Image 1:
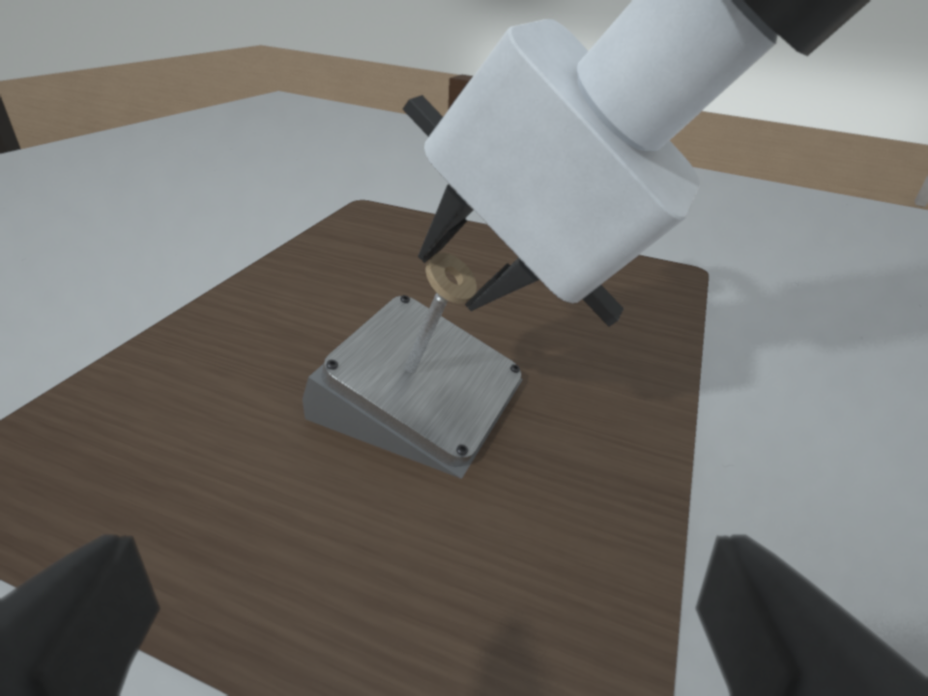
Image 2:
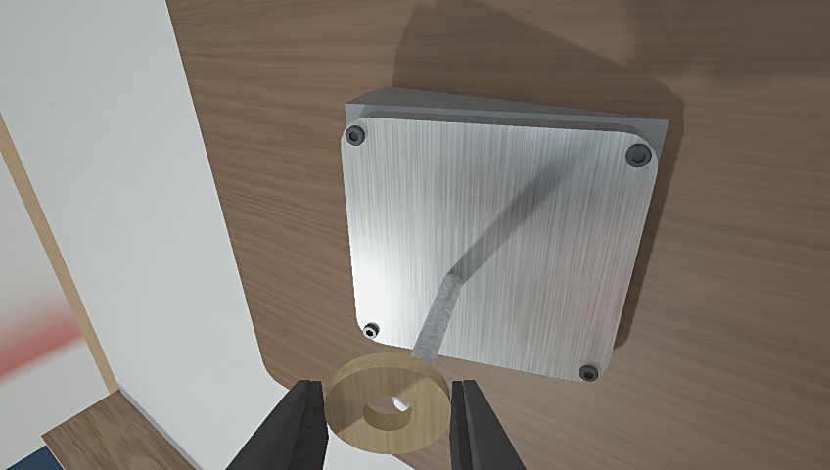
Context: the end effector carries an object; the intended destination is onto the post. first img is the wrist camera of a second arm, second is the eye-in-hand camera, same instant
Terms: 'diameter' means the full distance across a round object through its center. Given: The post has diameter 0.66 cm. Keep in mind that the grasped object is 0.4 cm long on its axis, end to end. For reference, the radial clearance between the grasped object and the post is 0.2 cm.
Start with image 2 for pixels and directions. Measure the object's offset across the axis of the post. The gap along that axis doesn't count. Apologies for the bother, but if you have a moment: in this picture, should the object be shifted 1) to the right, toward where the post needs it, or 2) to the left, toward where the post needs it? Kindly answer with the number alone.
1
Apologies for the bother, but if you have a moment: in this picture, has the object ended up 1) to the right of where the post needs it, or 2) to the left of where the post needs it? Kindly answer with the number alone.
2
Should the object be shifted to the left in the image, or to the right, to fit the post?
It should be shifted to the right.
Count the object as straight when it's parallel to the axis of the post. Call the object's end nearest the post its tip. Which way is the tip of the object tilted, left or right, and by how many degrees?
Left, 16.1 degrees
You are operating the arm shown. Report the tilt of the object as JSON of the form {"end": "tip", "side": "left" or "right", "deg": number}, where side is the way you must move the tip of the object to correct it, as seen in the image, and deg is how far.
{"end": "tip", "side": "right", "deg": 16.1}
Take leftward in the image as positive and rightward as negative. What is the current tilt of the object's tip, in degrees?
16.1°
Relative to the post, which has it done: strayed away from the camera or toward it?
toward
